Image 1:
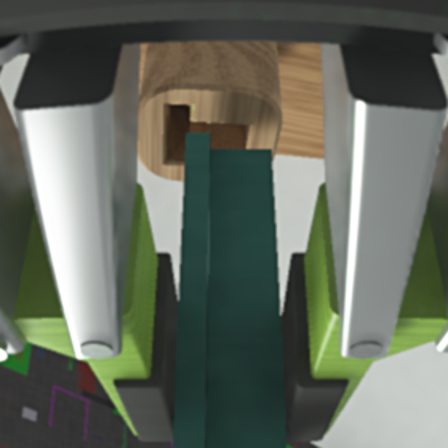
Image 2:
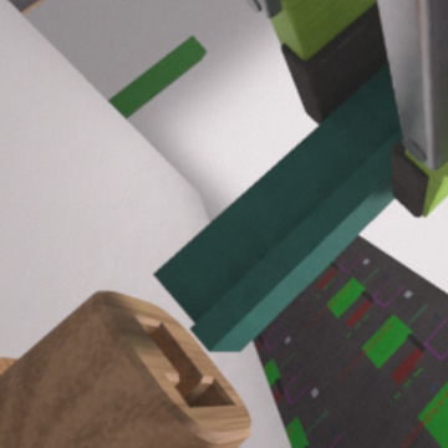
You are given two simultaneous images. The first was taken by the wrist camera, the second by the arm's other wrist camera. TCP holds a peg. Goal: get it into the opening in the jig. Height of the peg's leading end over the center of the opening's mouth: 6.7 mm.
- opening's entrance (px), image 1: (207, 137)
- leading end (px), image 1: (229, 161)
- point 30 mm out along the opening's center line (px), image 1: (204, 228)
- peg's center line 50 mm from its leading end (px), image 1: (230, 335)
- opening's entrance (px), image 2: (180, 360)
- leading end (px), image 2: (193, 313)
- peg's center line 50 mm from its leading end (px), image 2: (369, 147)
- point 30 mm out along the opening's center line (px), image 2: (297, 249)
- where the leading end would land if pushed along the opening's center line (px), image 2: (166, 338)
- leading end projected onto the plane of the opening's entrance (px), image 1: (229, 143)

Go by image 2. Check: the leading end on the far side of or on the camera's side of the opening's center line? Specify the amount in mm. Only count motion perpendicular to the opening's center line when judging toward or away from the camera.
far side, 3.5 mm

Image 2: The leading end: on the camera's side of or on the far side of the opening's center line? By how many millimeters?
far side, 3.5 mm

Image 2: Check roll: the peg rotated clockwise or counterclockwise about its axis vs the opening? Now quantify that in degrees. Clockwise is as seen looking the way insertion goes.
counterclockwise, 5.7°

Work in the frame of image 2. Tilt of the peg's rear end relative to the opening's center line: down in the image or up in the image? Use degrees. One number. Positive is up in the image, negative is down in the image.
0.3

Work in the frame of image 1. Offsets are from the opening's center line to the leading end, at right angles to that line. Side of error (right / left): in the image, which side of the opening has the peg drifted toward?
Right

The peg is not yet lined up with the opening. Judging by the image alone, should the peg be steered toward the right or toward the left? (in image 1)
Toward the left
